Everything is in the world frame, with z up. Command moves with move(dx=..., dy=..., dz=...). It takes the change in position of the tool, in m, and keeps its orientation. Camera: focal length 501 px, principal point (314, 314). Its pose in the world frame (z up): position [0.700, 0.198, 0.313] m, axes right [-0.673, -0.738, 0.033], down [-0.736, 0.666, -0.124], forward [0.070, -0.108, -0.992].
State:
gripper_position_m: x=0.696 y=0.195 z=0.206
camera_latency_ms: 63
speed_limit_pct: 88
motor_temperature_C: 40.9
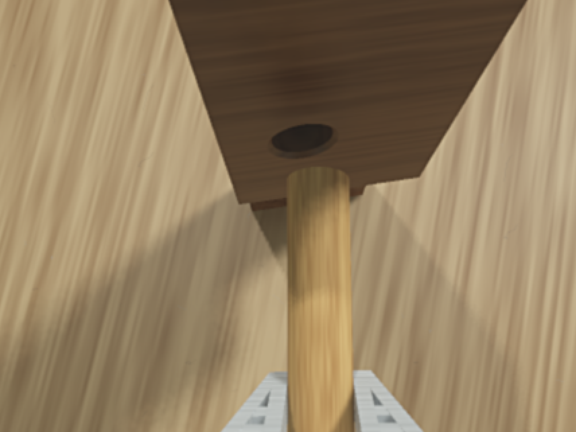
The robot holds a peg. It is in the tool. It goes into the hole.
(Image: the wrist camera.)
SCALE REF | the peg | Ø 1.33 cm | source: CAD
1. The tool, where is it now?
x=0.696 y=0.195 z=0.206
